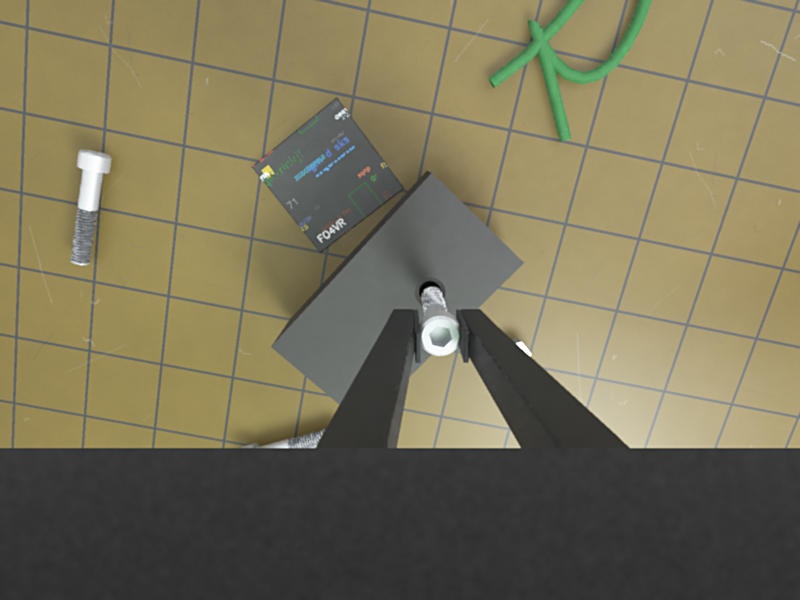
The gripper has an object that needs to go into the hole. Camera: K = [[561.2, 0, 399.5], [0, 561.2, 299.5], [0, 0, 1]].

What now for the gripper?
It's lined up and straight, so push it straight in.

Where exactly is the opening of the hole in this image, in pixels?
[430, 292]

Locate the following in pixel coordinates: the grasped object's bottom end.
[431, 296]

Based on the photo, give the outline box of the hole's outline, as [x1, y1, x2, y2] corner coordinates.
[419, 281, 441, 303]

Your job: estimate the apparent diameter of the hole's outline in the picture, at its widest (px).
22 px

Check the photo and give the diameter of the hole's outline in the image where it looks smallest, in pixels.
22 px

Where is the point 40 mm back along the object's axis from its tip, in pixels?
[438, 327]

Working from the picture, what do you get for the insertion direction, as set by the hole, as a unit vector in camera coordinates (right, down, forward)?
[0.00, -0.25, 0.97]

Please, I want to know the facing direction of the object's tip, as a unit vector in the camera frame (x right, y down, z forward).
[0.00, -0.25, 0.97]

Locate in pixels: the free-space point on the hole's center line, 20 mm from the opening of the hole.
[432, 305]

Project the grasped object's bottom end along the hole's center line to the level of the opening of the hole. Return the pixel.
[431, 292]
